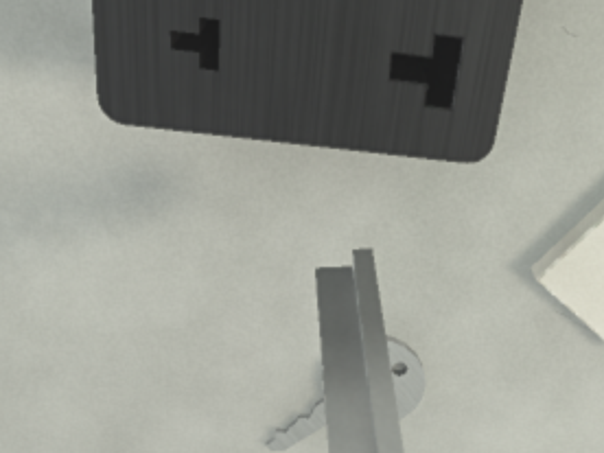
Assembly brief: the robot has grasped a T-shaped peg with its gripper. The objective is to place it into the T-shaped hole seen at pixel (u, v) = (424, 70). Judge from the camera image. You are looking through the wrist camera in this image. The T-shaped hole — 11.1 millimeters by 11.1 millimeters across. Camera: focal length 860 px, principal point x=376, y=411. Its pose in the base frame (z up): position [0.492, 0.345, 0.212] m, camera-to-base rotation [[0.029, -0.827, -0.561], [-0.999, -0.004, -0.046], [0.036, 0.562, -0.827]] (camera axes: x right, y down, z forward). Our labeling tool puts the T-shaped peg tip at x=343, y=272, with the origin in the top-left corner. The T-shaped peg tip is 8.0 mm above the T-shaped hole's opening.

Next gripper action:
Tilt the T-shaped peg's back end 12° toward the viewer, pivoting on its leading end. Roll it 7° clockwise, as seen from its back end. Shift the T-shaped peg 18 mm to the right and 30 mm toward the viewer. Then guide it straight in.
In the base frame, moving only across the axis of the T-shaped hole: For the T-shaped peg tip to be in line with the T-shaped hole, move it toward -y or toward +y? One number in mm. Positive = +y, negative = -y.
-13
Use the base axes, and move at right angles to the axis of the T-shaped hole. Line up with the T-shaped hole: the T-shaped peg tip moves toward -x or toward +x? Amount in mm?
+x, 33 mm
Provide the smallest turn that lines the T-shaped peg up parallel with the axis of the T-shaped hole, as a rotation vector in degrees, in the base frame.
[-4, 12, 0]
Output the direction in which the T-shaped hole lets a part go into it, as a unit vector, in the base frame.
[0.00, 0.00, -1.00]
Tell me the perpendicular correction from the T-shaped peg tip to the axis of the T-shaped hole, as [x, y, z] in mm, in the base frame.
[32.6, -13.0, 0.0]
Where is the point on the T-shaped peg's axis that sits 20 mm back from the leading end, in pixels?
x=352, y=347
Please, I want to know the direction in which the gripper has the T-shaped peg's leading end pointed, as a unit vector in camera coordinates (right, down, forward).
[-0.09, -0.72, 0.69]
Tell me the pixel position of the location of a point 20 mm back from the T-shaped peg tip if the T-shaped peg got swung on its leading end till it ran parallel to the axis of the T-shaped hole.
x=344, y=326
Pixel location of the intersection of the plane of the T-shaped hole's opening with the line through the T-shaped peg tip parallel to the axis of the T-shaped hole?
x=343, y=253
